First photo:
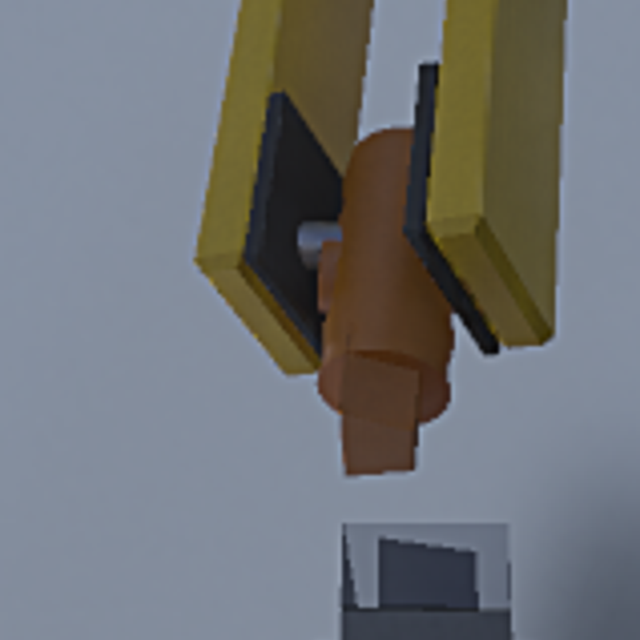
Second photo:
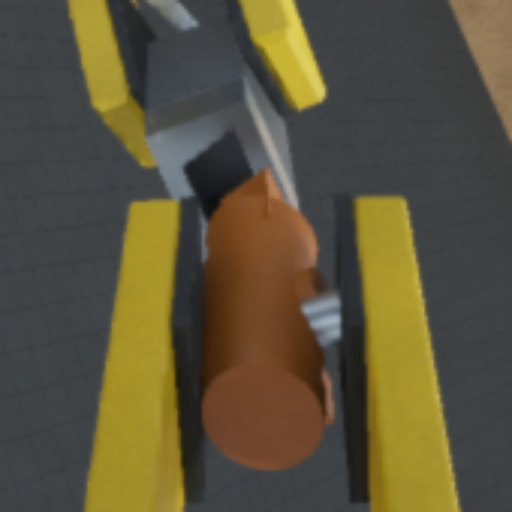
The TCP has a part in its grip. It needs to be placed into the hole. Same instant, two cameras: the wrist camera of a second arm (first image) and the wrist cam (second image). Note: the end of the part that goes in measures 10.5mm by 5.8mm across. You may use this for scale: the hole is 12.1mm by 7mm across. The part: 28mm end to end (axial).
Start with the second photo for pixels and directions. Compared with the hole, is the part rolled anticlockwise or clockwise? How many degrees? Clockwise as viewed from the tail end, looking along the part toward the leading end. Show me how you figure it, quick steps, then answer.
Across its leading end, its midline runs from (235, 222) to (285, 205)
Matched to the hole, that would run from (235, 221) to (286, 206)
So it's rolled about 2° anticlockwise
Answer: Anticlockwise, 2 deg
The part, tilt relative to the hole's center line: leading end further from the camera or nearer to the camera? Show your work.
If it were straight, the part would be seen about 32° from end-on
It's seen about 35° from end-on
Its tail end leans 35 - 32 = 3° further from the camera, so its leading end points nearer to the camera
Answer: Nearer
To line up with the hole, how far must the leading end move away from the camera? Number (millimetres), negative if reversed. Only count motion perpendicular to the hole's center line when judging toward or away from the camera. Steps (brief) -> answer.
The second photo: leading end at (260, 214), hole at (224, 184)
The first photo: leading end at (377, 449), hole at (430, 572)
Let g be the gap along the axis, d the offset away from the second photo's camera, and s the offset to the right in the second photo
s ≈ 3.6 mm
In the second photo it looks 3.1 mm out along the axis: 0.51 g + 0.86 d - 0.02 s = 3.1
In the first photo it looks 9.3 mm out along the axis: 0.91 g - 0.38 d - 0.13 s = 9.3
Solving: g = 9.8 mm, d = -2.1 mm
Answer: 2.1
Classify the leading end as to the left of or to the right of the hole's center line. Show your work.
Leading end at (260, 214), hole at (224, 184)
Gap along the axis ≈ 9.8 mm
Pushed straight in, it lands at (255, 164)
Its miss has a component of 32.7 px to the right
Scale that way ≈ 9.17 px/mm
Offset = 32.7 / 9.17 = 3.6 mm
Answer: Right
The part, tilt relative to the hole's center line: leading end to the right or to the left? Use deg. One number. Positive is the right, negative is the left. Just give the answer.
3
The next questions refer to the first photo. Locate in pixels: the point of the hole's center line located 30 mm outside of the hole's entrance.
(429, 241)
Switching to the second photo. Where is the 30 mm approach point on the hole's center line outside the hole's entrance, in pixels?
(236, 364)
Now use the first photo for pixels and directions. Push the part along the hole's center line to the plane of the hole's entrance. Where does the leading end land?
(375, 565)
